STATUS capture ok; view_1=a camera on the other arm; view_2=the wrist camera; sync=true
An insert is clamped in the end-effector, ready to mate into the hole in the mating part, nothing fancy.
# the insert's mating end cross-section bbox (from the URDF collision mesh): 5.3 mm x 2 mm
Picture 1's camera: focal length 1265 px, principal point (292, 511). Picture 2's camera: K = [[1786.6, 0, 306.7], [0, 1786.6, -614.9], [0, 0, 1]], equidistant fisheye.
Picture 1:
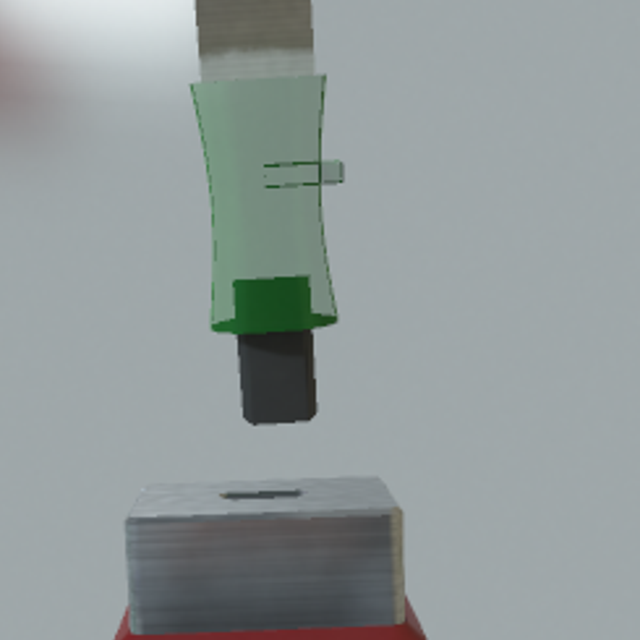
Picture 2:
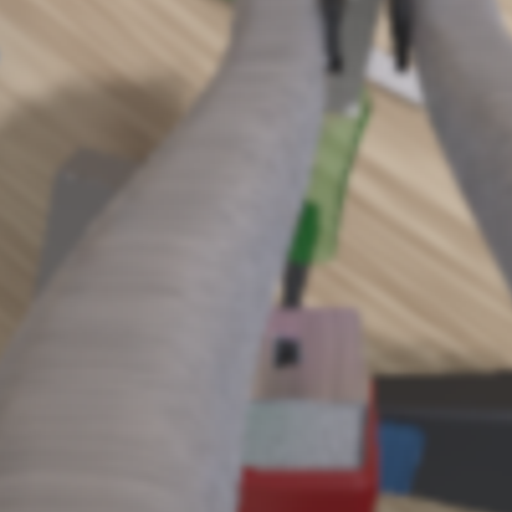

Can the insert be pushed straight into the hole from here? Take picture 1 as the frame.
Not yet. Swing the insert's back end 9° away from the camera, pivoting on its tip. Move the insert 1 mm left. Then push it straight in.
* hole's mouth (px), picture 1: (263, 495)
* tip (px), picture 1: (280, 420)
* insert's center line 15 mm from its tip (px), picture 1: (266, 204)
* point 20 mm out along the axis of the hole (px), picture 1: (252, 210)
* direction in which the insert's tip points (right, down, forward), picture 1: [0.06, 0.94, 0.33]
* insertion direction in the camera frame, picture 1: [0.03, 0.98, 0.17]
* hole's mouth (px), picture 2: (286, 350)
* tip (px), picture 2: (290, 298)
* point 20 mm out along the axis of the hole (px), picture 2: (294, 174)
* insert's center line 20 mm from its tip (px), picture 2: (331, 124)
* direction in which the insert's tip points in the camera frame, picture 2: [-0.19, 0.98, 0.06]
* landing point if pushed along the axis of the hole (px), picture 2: (288, 343)
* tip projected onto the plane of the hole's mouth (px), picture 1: (283, 494)
